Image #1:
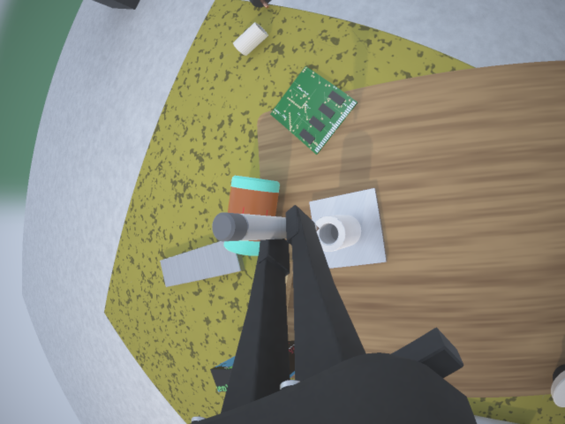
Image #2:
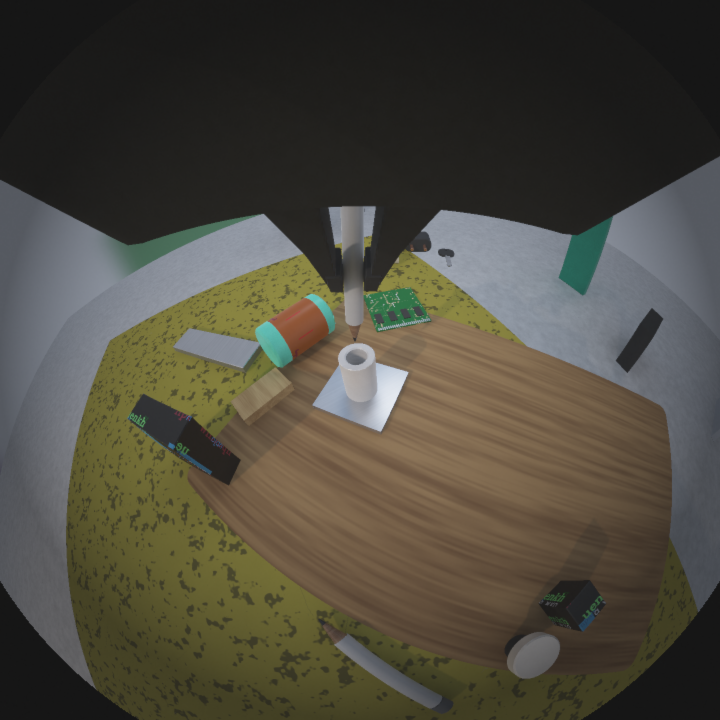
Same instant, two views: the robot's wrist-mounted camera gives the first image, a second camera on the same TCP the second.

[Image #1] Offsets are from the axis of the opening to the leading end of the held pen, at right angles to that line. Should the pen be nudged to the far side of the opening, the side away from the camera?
No

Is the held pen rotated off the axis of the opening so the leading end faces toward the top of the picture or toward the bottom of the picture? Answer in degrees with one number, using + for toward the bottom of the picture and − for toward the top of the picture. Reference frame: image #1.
2.6

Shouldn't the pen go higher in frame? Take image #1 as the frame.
No

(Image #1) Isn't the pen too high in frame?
Yes

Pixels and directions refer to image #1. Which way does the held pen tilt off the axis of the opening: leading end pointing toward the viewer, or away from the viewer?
Away
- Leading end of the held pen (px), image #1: (318,228)
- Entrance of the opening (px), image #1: (328,233)
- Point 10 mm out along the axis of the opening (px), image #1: (322,234)
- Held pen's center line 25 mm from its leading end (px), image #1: (303,228)
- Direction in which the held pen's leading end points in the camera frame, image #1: [0.46, 0.04, 0.89]
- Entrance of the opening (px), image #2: (356,356)
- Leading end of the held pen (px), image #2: (354,341)
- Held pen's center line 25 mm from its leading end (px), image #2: (354,310)
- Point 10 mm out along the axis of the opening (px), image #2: (354,345)
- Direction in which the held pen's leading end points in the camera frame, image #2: [0.00, 0.67, 0.74]
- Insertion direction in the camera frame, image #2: [0.10, 0.66, 0.74]
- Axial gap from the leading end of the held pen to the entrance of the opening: 9 mm
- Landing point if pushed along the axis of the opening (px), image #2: (356,350)
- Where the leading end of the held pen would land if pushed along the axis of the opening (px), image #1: (324,227)

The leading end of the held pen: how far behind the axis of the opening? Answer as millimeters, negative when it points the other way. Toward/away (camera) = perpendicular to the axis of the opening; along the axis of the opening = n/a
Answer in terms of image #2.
5
